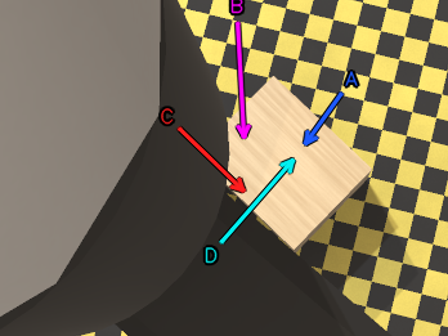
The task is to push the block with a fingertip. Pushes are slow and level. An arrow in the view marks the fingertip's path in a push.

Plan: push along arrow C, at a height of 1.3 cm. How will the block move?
It slides, and turns counterclockwise by about 30° (seen from above).
